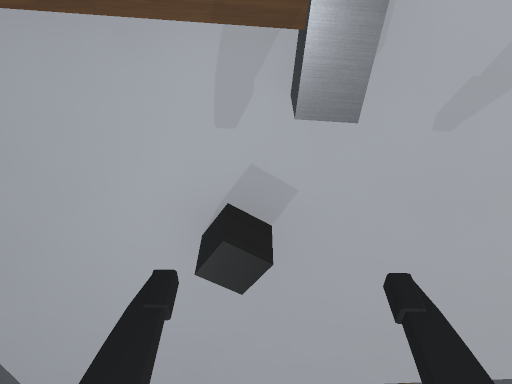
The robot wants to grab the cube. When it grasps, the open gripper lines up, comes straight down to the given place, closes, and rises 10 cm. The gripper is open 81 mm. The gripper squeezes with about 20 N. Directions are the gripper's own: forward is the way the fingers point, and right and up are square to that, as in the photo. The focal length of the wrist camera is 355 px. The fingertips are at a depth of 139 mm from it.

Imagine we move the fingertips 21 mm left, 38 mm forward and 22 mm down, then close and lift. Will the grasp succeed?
Yes.

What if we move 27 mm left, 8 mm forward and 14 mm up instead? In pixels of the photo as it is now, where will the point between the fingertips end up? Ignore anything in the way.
(212, 236)

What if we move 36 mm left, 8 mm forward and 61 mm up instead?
(175, 126)

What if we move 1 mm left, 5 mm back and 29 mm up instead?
(283, 233)

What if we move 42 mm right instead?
(388, 279)
